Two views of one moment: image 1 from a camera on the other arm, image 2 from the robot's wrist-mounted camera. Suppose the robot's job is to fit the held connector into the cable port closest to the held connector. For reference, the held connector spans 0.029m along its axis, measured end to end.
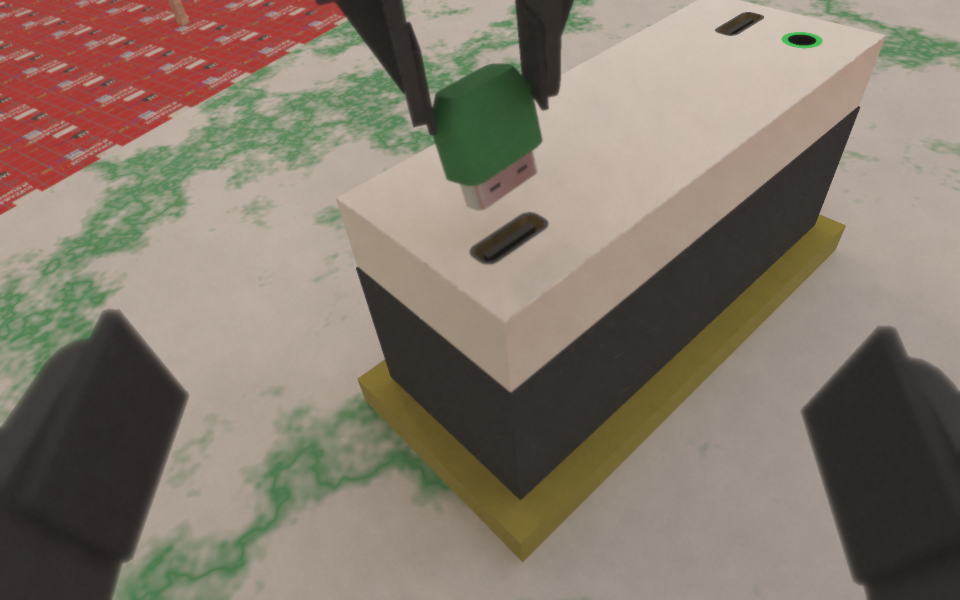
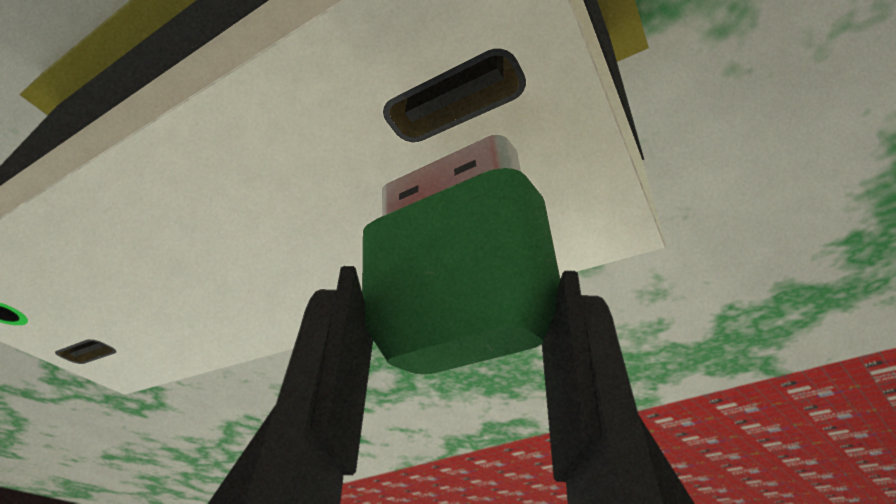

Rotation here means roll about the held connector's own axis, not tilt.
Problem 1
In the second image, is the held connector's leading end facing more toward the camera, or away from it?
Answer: away
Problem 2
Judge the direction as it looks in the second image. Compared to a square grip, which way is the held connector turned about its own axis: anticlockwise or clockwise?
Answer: anticlockwise
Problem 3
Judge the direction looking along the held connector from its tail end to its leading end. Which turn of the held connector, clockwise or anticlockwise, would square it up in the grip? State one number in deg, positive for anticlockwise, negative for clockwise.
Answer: -31
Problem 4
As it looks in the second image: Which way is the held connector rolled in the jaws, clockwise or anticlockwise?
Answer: anticlockwise
